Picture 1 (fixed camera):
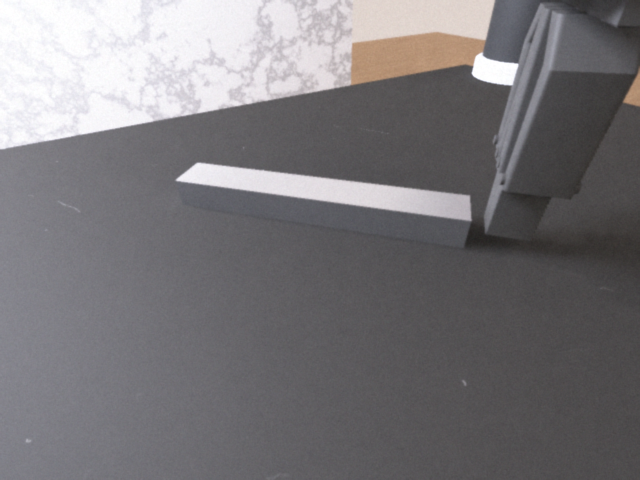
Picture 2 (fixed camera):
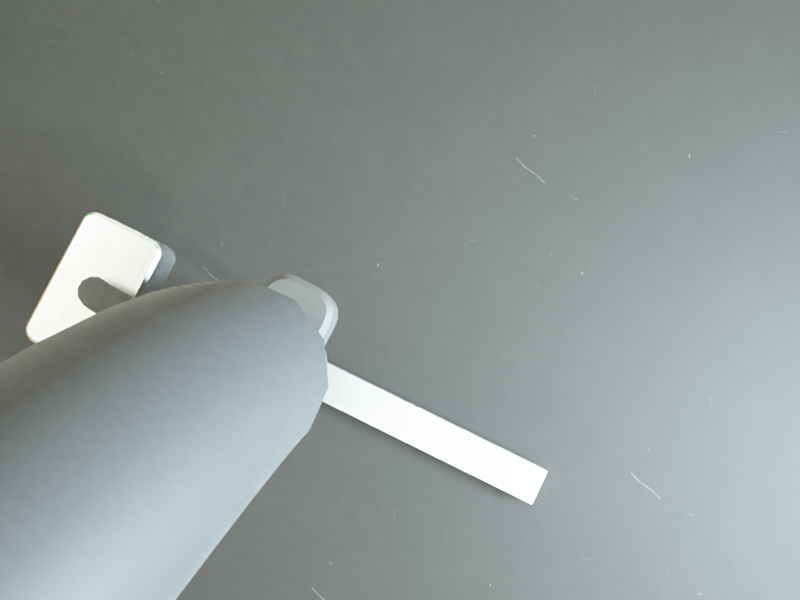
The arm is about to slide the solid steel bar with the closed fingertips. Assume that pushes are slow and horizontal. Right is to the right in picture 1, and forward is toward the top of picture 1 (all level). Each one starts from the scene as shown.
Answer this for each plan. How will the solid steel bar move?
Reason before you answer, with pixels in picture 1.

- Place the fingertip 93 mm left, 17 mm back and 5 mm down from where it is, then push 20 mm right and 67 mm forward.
Center of mass: [315, 200]
Path: [314, 262] to [348, 188]
Looking along the push, its line passes 14 mm right of the center of mass.
Pushing on the right turns it counterclockwise.
Answer: It slides, and turns counterclockwise by about 30° (seen from above).

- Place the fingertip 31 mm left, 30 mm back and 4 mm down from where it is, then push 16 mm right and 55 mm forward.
Center of mass: [315, 200]
Path: [460, 279] to [458, 208]
Looking along the push, its line passes 77 mm right of the center of mass.
Pushing on the right turns it counterclockwise.
Answer: It slides, and turns counterclockwise by about 20° (seen from above).

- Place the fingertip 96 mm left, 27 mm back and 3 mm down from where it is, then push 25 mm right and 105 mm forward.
Center of mass: [315, 200]
Path: [306, 274] to [348, 164]
Looking along the push, its line passes 10 mm right of the center of mass.
Pushing on the right turns it counterclockwise.
Answer: It slides, and turns counterclockwise by about 40° (seen from above).
